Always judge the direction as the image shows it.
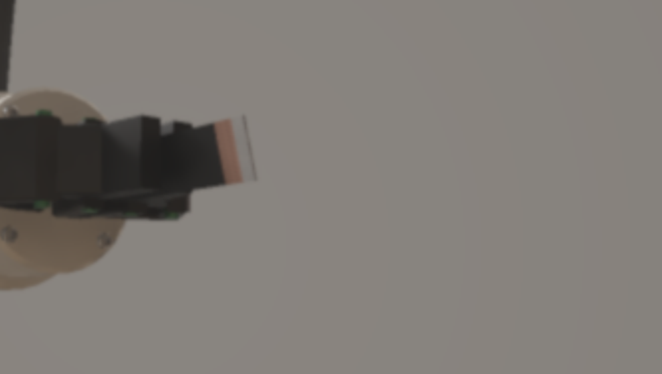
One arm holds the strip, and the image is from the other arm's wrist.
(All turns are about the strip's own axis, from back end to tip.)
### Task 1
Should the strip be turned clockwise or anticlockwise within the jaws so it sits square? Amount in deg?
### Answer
clockwise, 15°
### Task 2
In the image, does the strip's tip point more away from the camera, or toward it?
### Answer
toward
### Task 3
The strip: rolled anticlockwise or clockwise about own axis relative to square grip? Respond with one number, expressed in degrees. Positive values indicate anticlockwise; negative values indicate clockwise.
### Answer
15
